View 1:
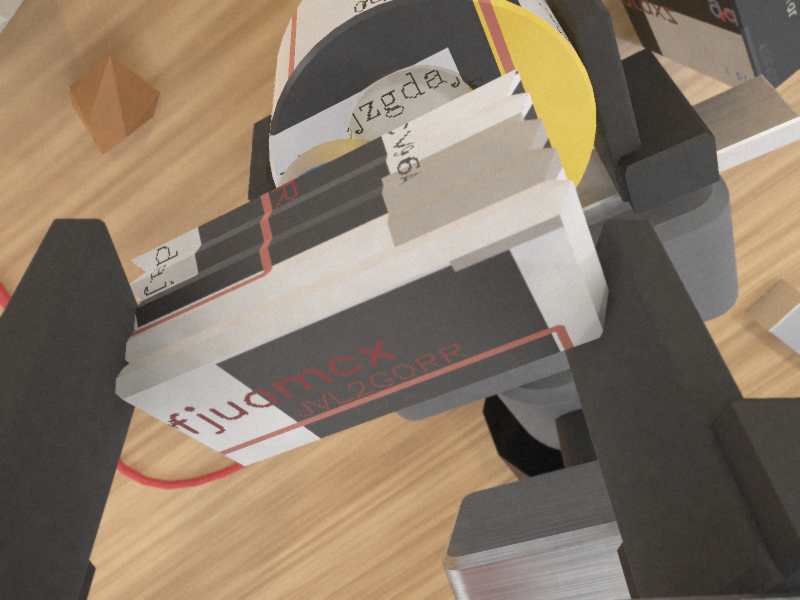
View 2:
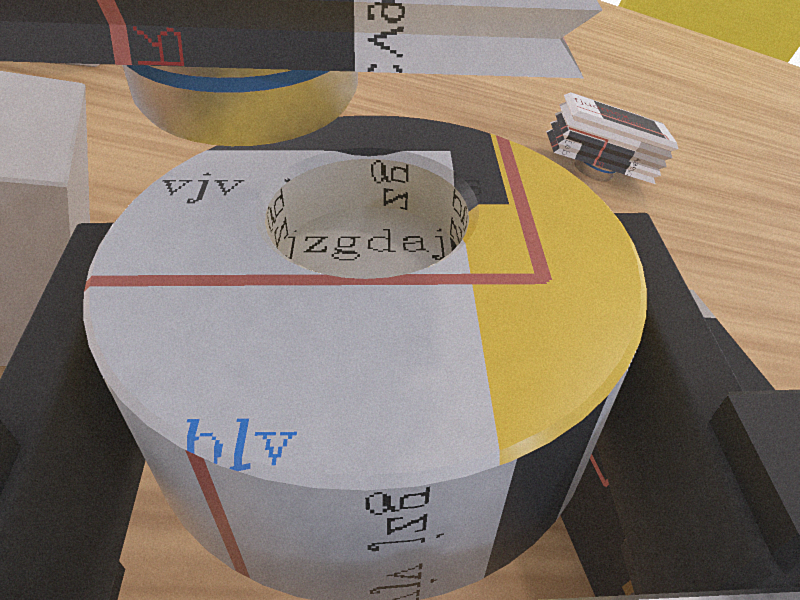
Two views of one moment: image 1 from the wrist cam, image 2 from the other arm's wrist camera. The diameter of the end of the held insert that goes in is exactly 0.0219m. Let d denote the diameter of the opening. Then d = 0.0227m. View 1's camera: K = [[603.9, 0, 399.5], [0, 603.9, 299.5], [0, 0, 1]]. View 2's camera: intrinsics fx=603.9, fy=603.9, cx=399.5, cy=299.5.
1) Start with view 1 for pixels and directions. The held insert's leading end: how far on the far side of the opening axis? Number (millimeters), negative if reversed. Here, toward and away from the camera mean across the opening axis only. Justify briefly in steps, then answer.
View 1: leading end at (348, 196), opening at (417, 136)
View 2: leading end at (249, 89), opening at (367, 204)
Let g be the gap along the axis, d the offset away from view 1's camera, and s the offset to the right in view 1
s ≈ -12.1 mm
In view 1 it looks 6.5 mm out along the axis: 0.55 g + 0.83 d + 0.09 s = 6.5
In view 2 it looks 11.7 mm out along the axis: 0.82 g - 0.53 d - 0.22 s = 11.7
Solving: g = 11.9 mm, d = 1.3 mm
=> 1.3

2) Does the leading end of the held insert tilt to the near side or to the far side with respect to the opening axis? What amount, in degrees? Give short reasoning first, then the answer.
If it were straight, the held insert would be seen about 38° from end-on
It's seen about 40° from end-on
Its tail end leans 40 - 38 = 2° to the far side, so its leading end points to the near side
=> 2° to the near side

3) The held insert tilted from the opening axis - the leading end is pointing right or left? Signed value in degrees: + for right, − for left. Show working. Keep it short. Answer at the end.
Leading end at (348, 196)
30 mm back along its center line: (367, 356)
If it were straight, that would be at (356, 352)
The difference has a component of 10.0 px right
At about 8.27 px/mm, that's 10.0 / 8.27 = 1.2 mm
Its tail end leans asin(1.2 / 30) = 2° that way, so its leading end points left
=> -2

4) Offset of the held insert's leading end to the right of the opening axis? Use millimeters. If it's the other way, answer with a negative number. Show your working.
Leading end at (348, 196), opening at (417, 136)
Gap along the axis ≈ 11.8 mm
Pushed straight in, it lands at (346, 152)
Its miss has a component of 72.8 px left
Scale that way ≈ 6.04 px/mm
Offset = 72.8 / 6.04 = 12.1 mm
=> -12.1

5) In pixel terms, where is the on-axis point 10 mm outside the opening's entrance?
(425, 173)

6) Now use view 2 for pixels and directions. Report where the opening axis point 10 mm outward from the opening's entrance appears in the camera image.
(365, 120)

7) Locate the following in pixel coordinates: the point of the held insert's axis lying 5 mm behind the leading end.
(241, 39)

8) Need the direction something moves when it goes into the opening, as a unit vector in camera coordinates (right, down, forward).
[-0.02, 0.72, 0.69]

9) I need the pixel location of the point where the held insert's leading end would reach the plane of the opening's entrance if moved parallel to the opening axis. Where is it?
(265, 188)

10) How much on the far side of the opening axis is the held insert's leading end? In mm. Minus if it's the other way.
4.7

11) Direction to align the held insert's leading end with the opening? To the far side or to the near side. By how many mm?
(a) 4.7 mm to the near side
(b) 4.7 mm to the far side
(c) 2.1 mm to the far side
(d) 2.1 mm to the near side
a
